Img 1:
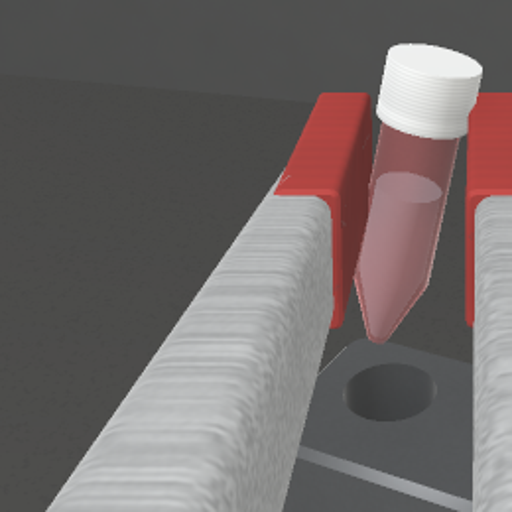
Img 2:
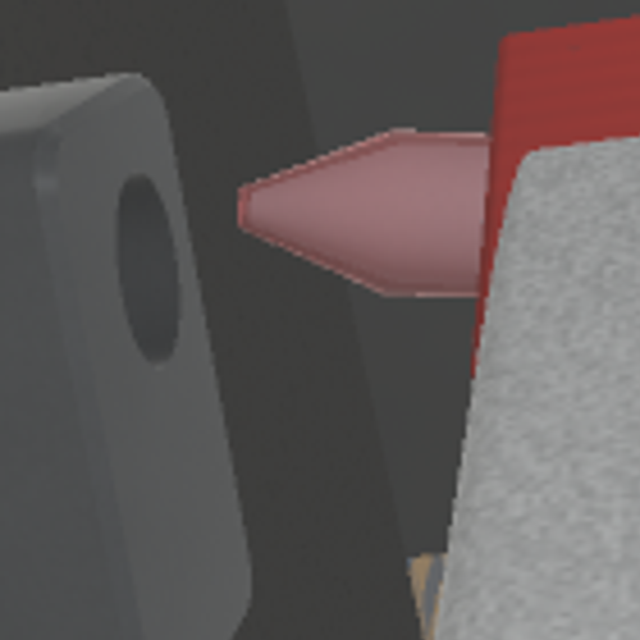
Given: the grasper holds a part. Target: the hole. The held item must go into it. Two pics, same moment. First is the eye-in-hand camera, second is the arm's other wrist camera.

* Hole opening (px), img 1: x=390, y=391
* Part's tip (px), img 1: x=377, y=337
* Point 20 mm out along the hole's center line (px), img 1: x=388, y=270
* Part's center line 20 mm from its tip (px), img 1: x=402, y=220
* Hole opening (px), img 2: x=149, y=268
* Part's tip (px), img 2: x=241, y=207
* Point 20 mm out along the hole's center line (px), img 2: x=418, y=233
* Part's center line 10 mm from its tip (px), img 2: x=378, y=212
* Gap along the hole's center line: 7.0 mm
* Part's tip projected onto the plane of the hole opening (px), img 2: x=148, y=220
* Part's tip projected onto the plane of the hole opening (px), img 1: x=378, y=379
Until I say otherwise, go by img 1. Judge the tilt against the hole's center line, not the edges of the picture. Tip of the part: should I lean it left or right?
Right.
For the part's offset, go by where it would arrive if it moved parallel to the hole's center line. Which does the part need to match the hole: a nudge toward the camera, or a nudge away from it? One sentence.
It needs a nudge toward the camera.
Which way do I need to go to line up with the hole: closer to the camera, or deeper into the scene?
Closer to the camera.
